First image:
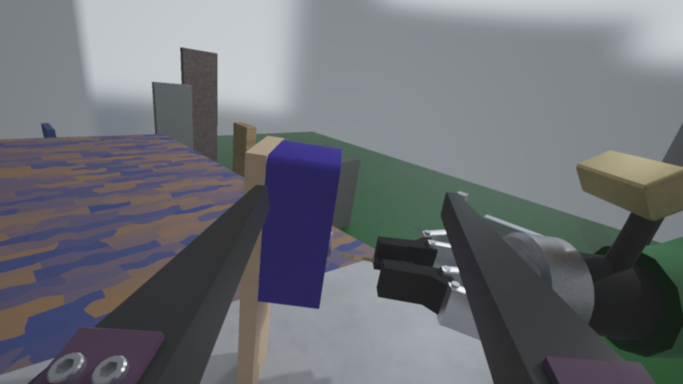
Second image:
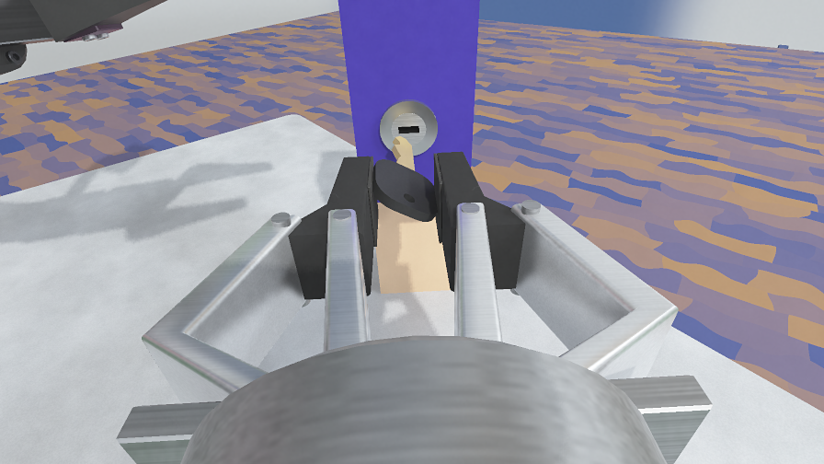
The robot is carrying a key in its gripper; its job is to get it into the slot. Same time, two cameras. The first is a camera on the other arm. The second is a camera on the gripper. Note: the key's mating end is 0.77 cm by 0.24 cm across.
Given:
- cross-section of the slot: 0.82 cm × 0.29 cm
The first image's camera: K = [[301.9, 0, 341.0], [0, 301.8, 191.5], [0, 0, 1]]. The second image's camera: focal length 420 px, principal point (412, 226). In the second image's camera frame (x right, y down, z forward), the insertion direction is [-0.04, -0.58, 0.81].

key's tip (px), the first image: (339, 254)
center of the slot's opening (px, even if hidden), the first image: (330, 248)
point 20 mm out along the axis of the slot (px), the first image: (360, 252)
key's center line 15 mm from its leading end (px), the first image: (361, 258)
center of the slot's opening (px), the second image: (408, 129)
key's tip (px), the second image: (400, 139)
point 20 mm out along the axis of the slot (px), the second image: (410, 152)
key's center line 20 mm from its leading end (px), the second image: (403, 166)
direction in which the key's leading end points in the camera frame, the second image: [-0.06, -0.63, 0.78]
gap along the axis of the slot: 6 mm
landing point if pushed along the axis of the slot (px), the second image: (400, 133)
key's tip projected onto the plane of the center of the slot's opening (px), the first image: (330, 253)
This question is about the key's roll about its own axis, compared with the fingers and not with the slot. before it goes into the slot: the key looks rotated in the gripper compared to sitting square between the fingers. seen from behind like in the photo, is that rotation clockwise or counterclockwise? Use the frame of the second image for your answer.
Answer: clockwise
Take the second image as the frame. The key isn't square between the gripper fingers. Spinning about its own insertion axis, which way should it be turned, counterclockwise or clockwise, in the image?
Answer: counterclockwise
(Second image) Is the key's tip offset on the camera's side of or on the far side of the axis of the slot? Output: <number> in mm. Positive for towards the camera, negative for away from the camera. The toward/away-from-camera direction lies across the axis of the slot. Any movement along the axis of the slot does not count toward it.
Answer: -1
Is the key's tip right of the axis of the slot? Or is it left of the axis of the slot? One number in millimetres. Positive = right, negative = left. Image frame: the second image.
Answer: -3
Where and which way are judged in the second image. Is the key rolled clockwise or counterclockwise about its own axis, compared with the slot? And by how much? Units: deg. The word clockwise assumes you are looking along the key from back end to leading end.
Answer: 31 degrees clockwise
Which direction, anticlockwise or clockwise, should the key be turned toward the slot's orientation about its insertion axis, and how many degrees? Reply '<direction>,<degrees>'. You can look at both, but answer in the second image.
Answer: anticlockwise,31
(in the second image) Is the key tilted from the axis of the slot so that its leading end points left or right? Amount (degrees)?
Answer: 1 degree left
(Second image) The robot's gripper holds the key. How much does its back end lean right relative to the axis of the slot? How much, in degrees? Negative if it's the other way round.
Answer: 1
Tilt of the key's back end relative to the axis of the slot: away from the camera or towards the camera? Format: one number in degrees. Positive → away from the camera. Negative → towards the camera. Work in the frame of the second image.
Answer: 3
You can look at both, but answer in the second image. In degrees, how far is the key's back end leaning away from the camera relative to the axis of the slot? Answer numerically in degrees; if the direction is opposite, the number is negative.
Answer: 3
